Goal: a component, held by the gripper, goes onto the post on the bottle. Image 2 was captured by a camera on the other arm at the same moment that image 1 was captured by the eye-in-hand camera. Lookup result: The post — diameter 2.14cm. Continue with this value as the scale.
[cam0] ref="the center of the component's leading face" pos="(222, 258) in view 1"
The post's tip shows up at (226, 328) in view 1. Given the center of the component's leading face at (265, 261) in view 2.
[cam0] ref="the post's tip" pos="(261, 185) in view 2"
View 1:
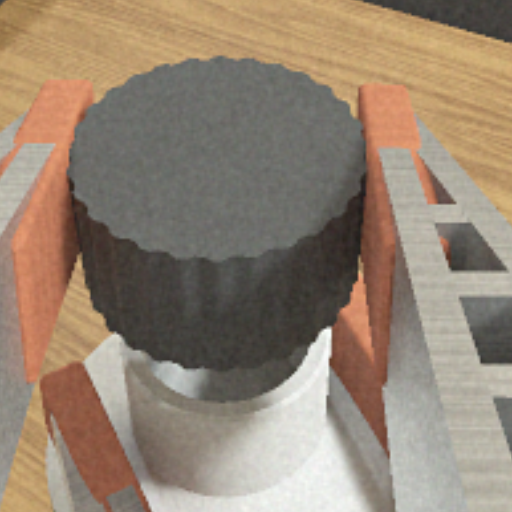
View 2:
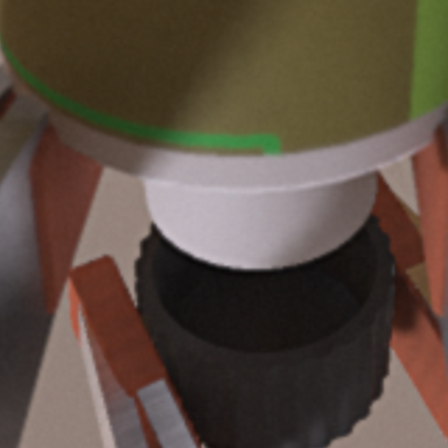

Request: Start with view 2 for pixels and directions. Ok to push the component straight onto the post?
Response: Yes. It's lined up and straight, so slide it straight on.
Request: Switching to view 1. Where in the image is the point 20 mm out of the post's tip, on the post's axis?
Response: (221, 187)
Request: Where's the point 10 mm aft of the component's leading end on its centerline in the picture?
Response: (220, 182)
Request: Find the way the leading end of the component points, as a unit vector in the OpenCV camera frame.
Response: [-0.03, 0.76, 0.65]
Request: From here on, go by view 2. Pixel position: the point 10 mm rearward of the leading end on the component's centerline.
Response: (267, 327)
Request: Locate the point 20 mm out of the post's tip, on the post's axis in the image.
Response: (267, 325)
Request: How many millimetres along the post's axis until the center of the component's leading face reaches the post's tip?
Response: 10 mm
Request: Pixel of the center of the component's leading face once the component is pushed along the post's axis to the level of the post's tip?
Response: (262, 184)
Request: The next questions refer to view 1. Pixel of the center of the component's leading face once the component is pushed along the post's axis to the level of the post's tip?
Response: (225, 327)
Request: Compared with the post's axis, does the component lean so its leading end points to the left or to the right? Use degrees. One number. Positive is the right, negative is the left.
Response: 0
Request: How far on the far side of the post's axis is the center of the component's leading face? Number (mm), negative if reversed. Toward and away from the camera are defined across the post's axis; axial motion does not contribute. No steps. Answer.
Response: 0
